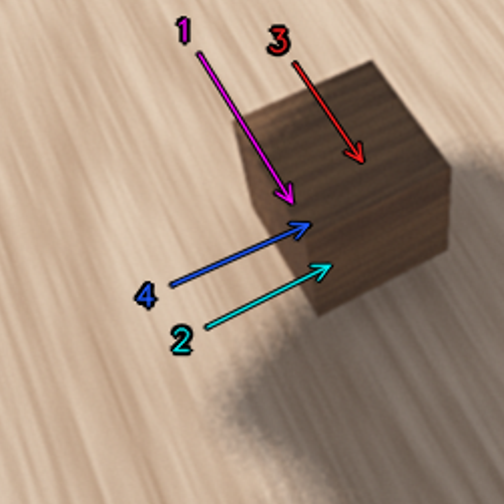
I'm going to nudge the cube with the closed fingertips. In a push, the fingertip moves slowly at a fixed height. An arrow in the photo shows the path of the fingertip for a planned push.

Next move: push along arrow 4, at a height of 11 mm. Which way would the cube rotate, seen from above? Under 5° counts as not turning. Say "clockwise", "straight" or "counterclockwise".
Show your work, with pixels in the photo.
The push goes from [172, 284] to [308, 224].
In the photo, it goes mostly right.
The center of mass is at [344, 188]. Projected to the push's height, it's at [346, 207].
The push's line passes through the center of mass.
Pushing right, through the center of mass, slides it with almost no turn.
Answer: straight
